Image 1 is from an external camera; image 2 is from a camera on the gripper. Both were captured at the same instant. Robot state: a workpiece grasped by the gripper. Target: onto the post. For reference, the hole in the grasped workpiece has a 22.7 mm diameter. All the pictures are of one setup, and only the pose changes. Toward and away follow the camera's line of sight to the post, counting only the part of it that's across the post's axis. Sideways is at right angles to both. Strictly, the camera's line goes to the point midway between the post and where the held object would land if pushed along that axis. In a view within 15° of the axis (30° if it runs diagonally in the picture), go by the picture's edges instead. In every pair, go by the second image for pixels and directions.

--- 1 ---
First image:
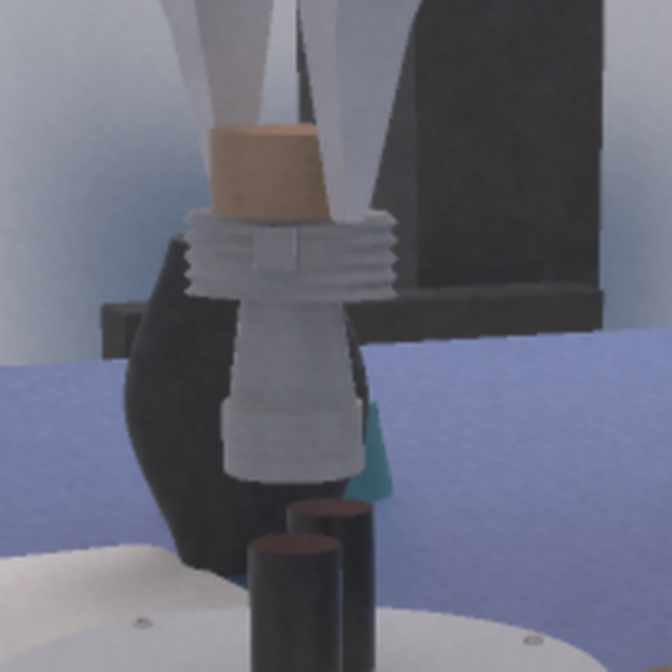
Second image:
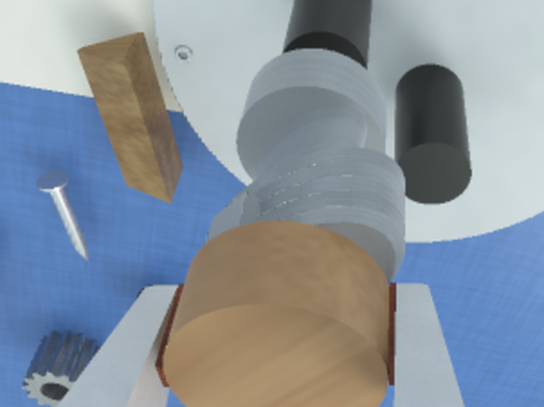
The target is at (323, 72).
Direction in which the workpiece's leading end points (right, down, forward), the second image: [0.00, -0.70, 0.71]

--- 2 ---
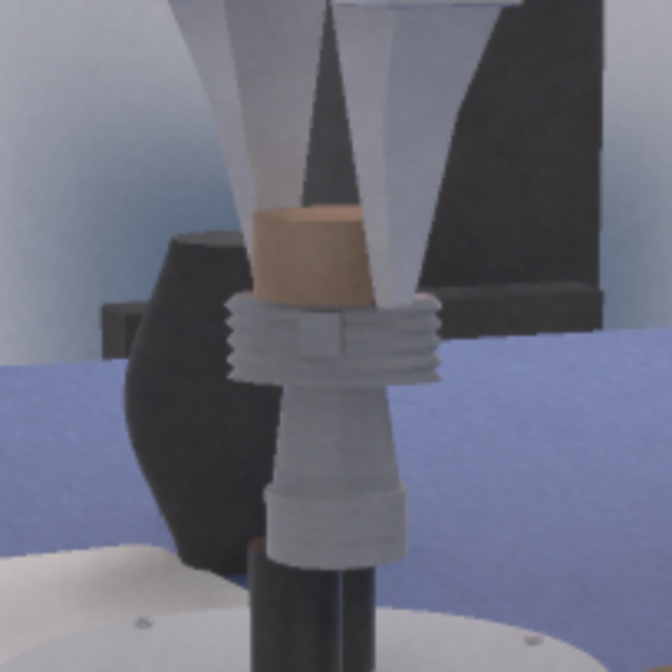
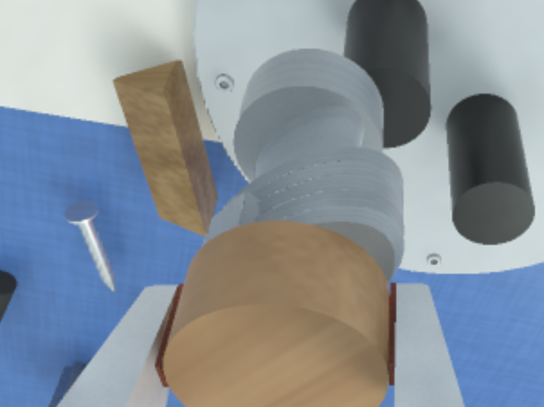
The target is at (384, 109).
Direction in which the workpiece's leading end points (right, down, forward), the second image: [-0.01, -0.70, 0.71]

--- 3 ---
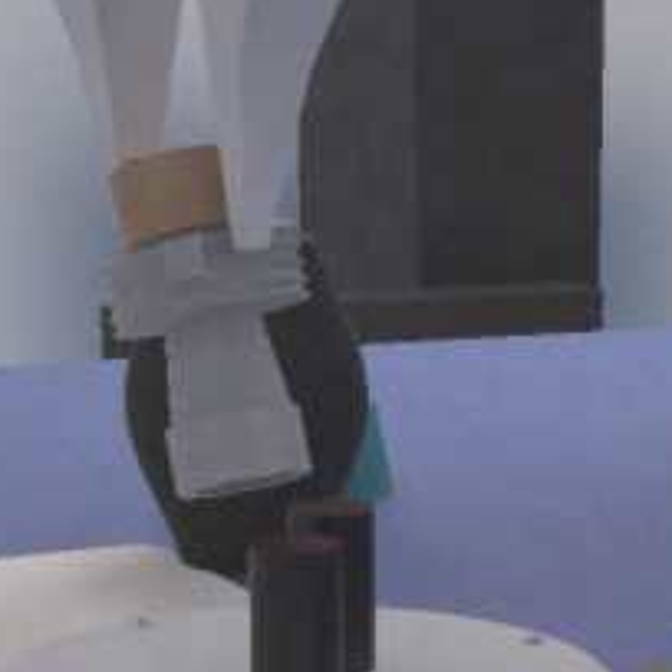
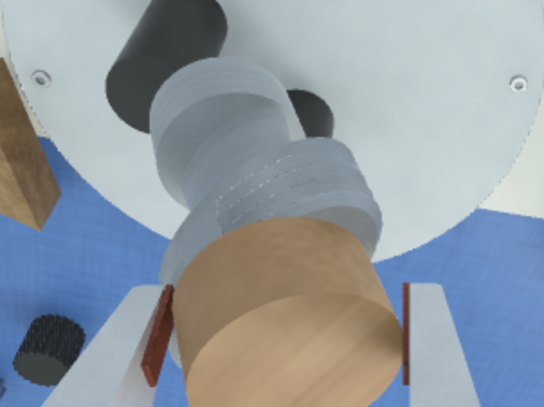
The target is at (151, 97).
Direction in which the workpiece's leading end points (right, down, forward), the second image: [-0.33, -0.66, 0.68]

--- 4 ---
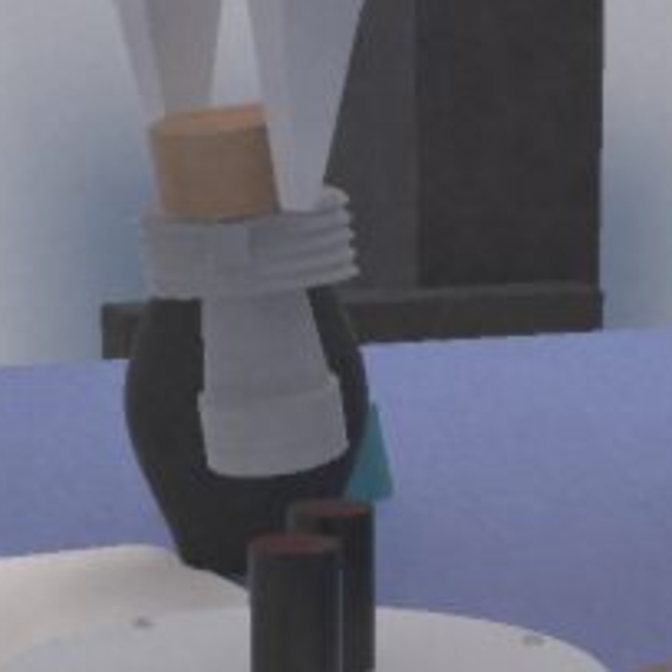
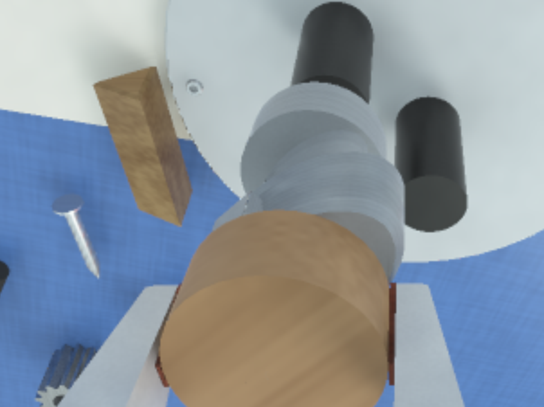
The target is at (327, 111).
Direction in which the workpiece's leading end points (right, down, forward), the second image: [0.00, -0.58, 0.81]

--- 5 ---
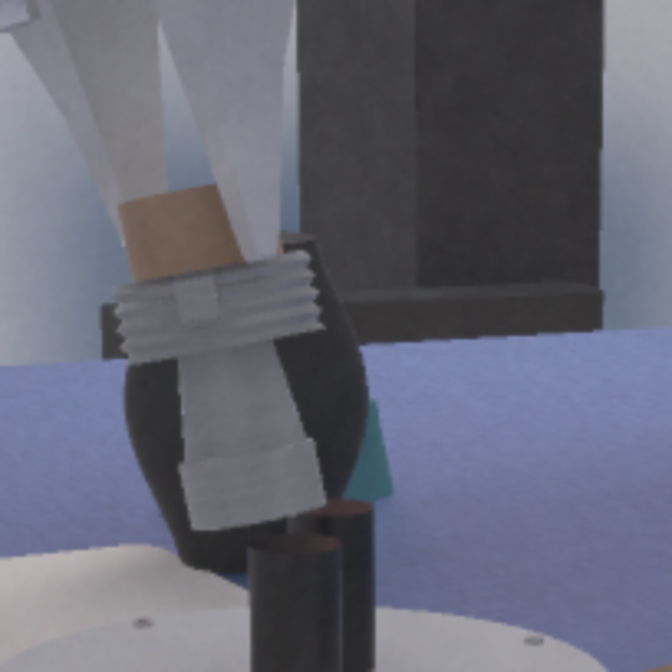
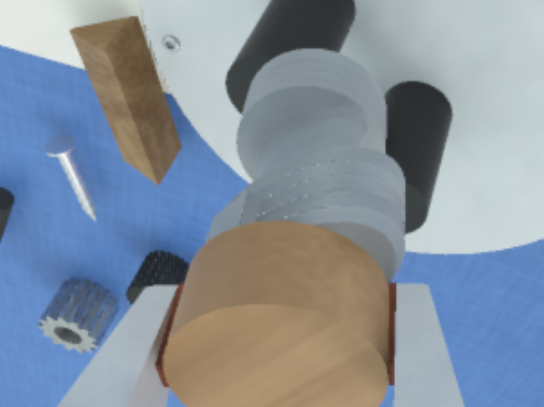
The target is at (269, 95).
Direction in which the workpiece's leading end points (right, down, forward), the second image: [0.00, -0.70, 0.71]
